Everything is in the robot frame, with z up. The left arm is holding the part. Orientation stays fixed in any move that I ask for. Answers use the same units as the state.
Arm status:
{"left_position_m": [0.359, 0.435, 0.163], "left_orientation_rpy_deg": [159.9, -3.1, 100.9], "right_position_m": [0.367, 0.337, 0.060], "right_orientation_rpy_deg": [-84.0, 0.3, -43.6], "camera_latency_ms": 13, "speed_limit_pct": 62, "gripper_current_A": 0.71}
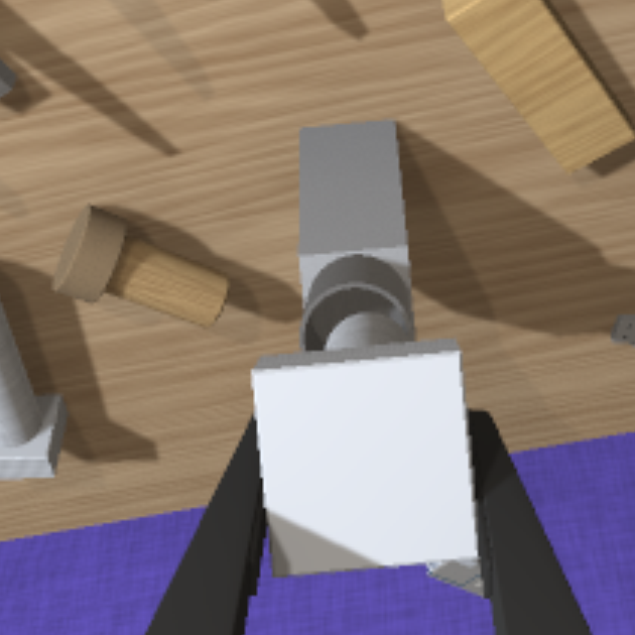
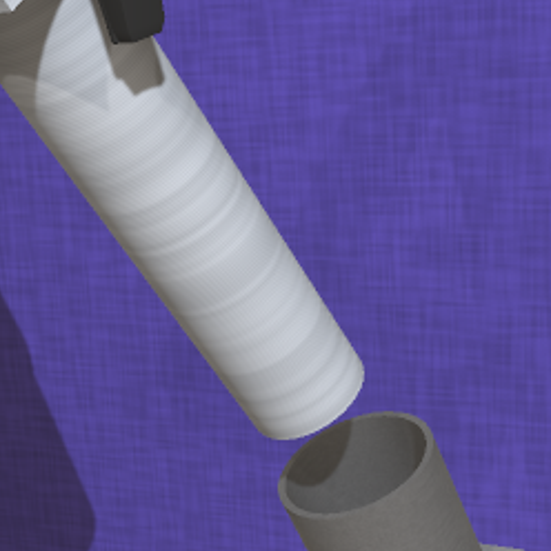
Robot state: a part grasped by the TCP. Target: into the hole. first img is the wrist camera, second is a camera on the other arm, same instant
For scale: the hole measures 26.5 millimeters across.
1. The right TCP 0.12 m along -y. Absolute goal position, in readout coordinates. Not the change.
[0.367, 0.217, 0.060]
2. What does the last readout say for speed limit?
62%
